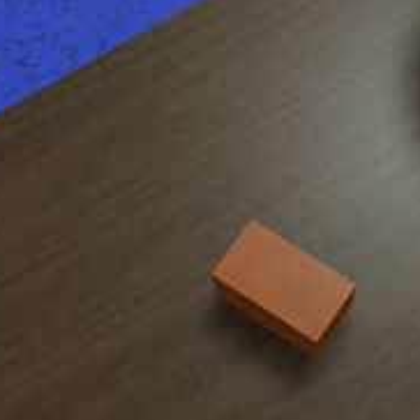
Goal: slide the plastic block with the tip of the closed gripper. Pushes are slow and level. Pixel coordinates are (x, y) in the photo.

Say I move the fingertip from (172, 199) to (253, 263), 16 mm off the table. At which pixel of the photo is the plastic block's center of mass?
(283, 289)

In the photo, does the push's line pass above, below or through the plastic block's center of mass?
Through it

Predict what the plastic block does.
It slides along with almost no turn.
